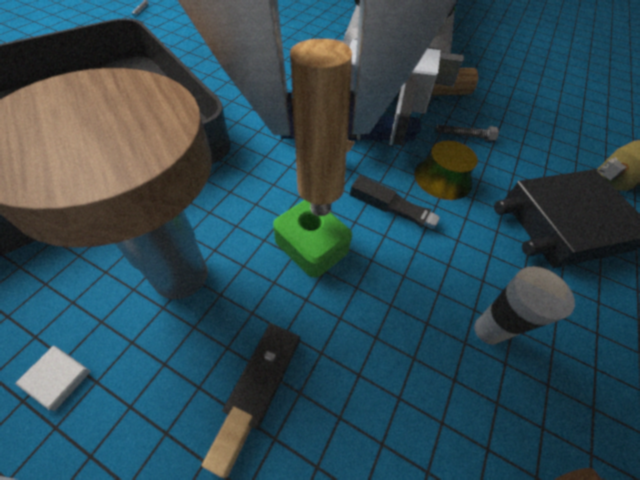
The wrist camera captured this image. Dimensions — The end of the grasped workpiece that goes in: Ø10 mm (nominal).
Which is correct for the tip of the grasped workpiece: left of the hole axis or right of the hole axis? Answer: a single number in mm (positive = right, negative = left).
4

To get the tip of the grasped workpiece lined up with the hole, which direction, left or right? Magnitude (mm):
4 mm left

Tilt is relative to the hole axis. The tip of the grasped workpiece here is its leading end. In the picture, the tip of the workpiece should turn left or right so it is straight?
left

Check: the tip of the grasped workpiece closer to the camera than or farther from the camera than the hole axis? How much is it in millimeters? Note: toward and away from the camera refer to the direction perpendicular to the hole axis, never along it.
0 mm

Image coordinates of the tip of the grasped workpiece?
x=320, y=209

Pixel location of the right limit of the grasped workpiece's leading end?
x=331, y=209

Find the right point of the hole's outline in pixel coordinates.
x=321, y=221

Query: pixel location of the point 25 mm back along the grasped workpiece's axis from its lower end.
x=320, y=168

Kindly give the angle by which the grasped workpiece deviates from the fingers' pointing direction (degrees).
6.1

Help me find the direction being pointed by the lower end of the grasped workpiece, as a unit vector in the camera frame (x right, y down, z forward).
[0.00, 0.59, 0.80]

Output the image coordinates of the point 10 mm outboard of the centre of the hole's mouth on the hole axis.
x=311, y=207

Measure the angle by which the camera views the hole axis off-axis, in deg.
37.8

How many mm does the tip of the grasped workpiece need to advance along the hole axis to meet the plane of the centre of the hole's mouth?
10 mm

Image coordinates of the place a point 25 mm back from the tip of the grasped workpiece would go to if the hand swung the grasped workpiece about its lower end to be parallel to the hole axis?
x=324, y=169

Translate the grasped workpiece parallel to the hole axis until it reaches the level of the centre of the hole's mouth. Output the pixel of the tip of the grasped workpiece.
x=319, y=221
